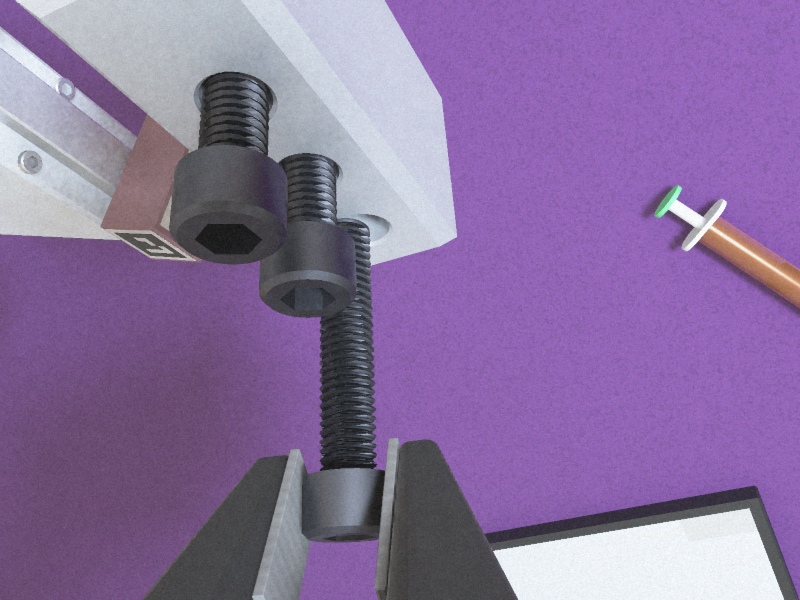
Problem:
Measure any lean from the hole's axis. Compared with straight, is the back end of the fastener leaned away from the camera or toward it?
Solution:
Away from the camera

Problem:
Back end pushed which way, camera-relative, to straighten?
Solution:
Toward the camera.

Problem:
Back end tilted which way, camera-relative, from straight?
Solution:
Away from the camera.

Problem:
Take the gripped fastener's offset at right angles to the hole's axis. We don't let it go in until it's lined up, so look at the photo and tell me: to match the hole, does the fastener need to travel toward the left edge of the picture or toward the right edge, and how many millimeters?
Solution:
Toward the right edge, 2.7 mm

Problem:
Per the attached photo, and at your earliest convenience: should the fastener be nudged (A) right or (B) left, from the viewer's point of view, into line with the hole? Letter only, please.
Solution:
A

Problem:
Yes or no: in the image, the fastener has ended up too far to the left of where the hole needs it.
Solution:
Yes

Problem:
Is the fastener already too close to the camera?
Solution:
Yes
